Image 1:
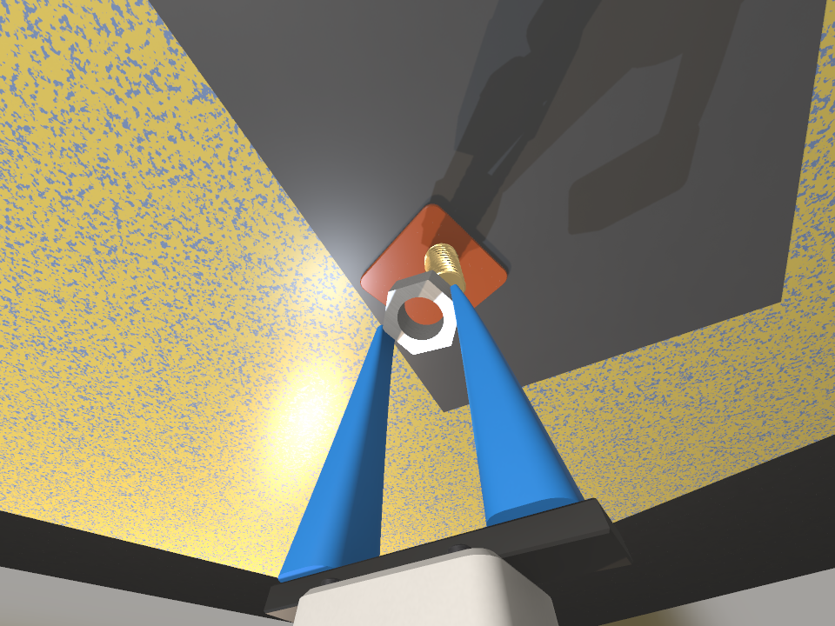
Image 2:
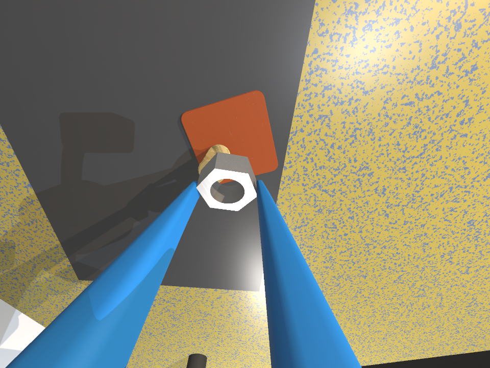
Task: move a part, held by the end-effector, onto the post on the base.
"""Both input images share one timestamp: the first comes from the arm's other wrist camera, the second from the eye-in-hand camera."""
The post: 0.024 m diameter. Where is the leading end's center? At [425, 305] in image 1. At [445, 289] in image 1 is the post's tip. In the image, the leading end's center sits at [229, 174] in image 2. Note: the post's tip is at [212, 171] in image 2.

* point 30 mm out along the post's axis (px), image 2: [204, 189]
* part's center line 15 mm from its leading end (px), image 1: [421, 315]
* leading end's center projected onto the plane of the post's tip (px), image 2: [229, 171]
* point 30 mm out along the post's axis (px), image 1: [450, 318]
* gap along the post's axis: 5.4 mm
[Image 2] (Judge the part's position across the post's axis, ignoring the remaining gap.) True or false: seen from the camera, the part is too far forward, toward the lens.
True
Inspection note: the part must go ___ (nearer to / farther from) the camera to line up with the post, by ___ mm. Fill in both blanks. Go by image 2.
Farther from, 5.2 mm
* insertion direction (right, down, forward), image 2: [0.01, -0.46, 0.89]
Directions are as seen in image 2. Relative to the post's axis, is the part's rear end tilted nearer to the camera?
no
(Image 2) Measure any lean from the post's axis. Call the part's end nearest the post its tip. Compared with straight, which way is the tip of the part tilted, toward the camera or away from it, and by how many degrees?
Toward the camera, 13°
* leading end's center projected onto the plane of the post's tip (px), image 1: [425, 300]
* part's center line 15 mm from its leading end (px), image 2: [227, 186]
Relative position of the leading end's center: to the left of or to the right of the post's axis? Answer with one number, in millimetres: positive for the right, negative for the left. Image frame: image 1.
-12.9
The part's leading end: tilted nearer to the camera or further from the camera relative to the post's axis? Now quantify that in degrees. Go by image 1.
12° further
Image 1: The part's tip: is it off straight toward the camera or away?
Away, by 12°.
